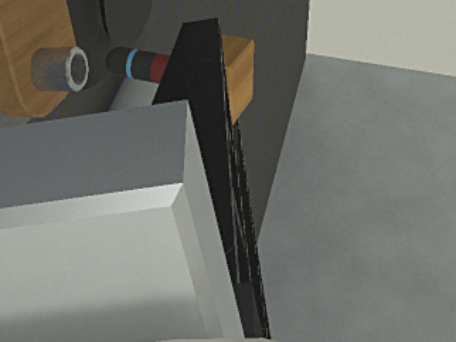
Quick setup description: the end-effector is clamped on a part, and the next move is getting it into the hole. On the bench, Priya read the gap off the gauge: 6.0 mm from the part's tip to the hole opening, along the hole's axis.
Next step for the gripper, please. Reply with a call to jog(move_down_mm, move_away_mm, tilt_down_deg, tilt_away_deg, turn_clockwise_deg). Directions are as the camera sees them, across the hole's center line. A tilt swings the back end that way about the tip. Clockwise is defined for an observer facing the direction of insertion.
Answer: jog(2.1, -2.0, -11, 2, 0)
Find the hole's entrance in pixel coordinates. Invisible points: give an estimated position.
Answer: [78, 68]
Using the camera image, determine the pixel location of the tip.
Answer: [107, 58]
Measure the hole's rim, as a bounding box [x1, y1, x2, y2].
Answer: [70, 52, 86, 85]
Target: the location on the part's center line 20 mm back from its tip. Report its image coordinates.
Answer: [192, 75]
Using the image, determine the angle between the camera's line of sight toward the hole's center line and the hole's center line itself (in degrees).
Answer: 61°
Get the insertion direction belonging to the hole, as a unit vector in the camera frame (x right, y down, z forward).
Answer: [-0.95, 0.03, 0.30]
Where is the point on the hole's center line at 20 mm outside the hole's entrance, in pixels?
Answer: [164, 67]
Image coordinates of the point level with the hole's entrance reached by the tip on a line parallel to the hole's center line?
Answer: [82, 59]
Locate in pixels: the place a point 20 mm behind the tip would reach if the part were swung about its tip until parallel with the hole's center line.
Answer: [195, 56]
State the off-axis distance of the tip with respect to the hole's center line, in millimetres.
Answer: 2.9 mm
